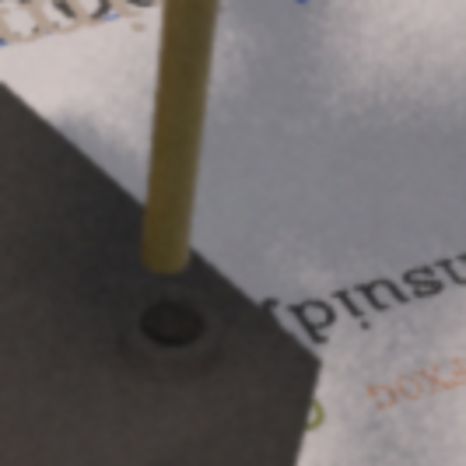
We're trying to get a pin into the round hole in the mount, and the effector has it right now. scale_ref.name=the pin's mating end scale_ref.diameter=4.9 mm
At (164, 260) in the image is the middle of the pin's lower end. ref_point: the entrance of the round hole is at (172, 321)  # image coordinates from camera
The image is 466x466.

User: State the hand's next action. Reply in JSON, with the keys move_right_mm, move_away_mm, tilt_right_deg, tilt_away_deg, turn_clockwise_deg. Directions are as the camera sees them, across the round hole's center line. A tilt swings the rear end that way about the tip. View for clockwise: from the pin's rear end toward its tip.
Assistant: {"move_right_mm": 1.5, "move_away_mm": -1.7, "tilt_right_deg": 0, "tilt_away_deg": 0, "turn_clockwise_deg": 0}
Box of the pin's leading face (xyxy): [145, 247, 183, 274]
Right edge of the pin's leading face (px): (183, 262)
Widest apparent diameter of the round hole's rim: 64 px
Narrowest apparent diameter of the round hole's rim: 45 px
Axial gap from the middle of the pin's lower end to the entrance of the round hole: 6.8 mm
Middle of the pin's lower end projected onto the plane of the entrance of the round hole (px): (159, 309)
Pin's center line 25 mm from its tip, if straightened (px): (186, 45)
